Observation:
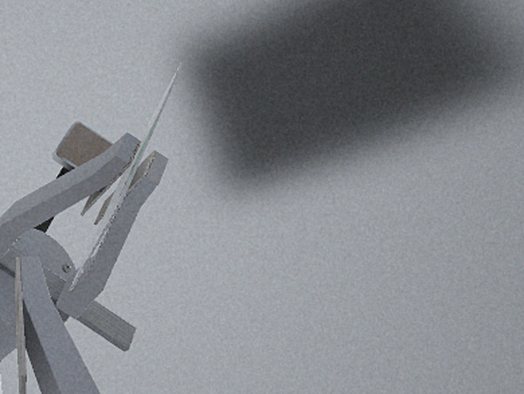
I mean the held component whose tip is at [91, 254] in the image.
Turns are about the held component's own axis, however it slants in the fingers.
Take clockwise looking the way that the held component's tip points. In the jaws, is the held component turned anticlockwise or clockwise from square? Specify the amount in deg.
11° clockwise
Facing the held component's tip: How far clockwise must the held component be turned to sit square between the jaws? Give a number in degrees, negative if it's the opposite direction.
+11
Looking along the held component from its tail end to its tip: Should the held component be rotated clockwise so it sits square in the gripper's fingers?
no
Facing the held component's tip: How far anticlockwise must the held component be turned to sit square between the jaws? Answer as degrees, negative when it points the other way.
-11
